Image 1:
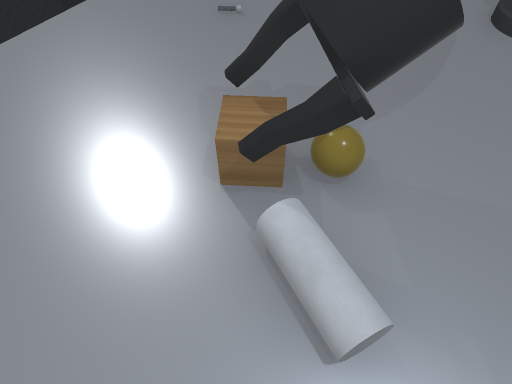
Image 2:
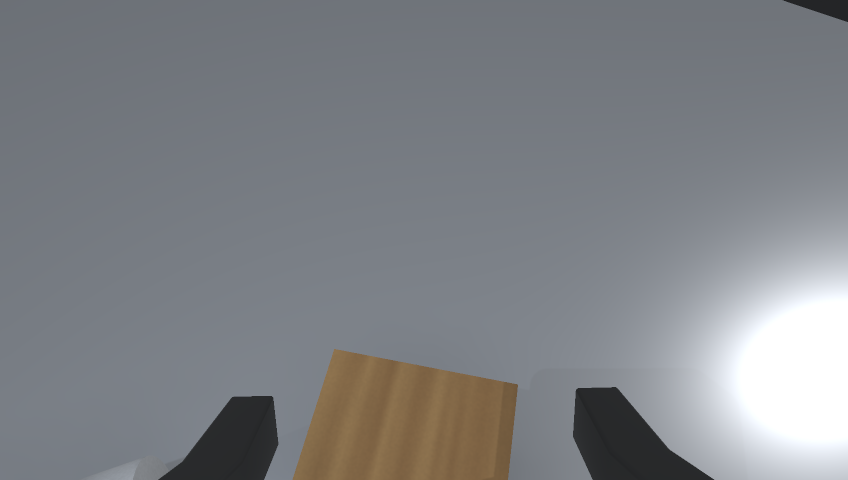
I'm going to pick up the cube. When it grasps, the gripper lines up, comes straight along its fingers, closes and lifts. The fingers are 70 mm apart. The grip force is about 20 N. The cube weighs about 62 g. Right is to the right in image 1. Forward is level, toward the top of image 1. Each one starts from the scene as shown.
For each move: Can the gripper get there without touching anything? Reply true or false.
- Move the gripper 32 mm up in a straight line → true
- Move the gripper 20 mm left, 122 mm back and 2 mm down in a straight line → false
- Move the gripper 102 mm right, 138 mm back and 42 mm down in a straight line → false
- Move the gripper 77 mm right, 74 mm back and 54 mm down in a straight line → false
